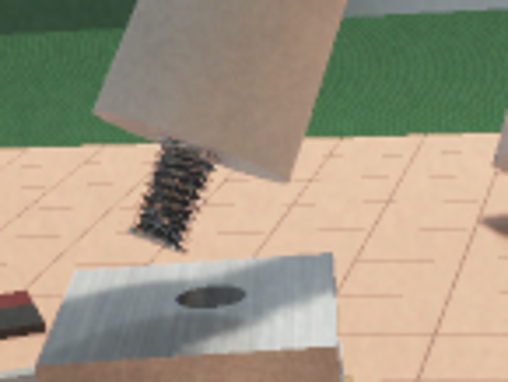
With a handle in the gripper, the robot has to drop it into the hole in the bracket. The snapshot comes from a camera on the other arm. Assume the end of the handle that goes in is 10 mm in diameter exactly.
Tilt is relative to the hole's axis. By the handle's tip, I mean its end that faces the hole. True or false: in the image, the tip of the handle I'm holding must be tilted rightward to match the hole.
True
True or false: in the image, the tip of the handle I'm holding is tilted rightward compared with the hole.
False
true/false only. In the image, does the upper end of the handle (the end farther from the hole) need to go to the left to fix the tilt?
true
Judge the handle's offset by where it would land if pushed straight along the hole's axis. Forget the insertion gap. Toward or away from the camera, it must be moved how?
Away from the camera
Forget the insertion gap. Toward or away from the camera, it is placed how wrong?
Too much toward the camera
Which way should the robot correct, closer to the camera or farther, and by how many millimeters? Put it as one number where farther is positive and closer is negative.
+2.7 mm
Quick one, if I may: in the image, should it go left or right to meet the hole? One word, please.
right
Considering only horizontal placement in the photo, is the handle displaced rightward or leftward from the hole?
It's displaced leftward.
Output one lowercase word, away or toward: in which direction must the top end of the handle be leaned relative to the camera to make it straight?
toward
